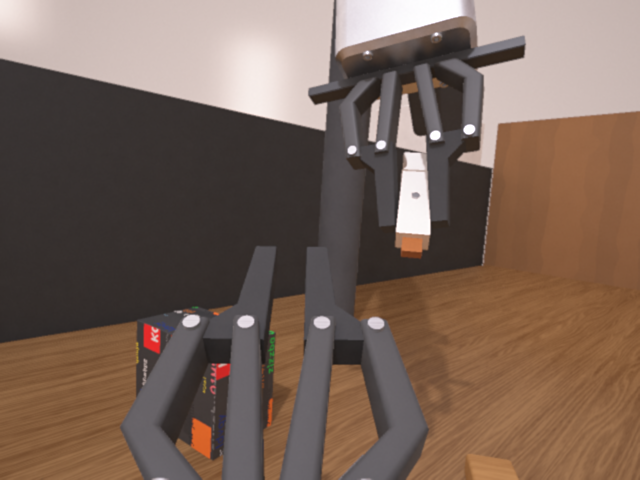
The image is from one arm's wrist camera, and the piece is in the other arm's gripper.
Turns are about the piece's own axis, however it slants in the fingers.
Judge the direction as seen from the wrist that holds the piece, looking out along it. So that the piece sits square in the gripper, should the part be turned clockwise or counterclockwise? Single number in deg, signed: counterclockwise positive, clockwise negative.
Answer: -14
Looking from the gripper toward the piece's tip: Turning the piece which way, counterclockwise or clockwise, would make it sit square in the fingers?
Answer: clockwise
